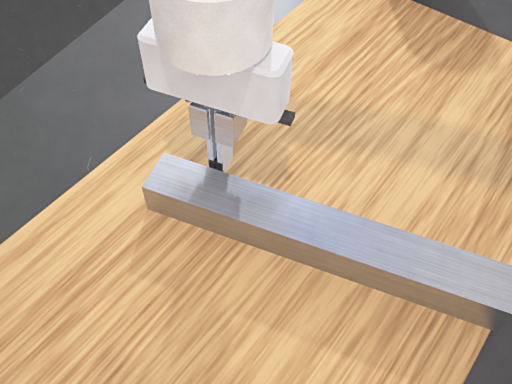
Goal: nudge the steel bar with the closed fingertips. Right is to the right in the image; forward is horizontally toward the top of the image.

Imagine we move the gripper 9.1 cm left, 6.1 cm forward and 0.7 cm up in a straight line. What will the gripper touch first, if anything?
Nothing
